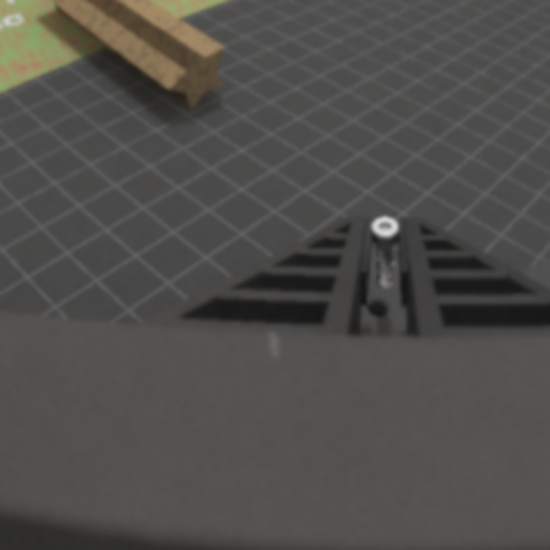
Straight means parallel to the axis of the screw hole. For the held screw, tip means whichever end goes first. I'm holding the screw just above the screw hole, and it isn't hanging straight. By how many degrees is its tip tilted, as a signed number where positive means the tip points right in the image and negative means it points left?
8°

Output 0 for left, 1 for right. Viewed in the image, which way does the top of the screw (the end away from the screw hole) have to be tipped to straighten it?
1

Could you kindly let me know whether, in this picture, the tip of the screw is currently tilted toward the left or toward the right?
The tip is tilted toward the right.
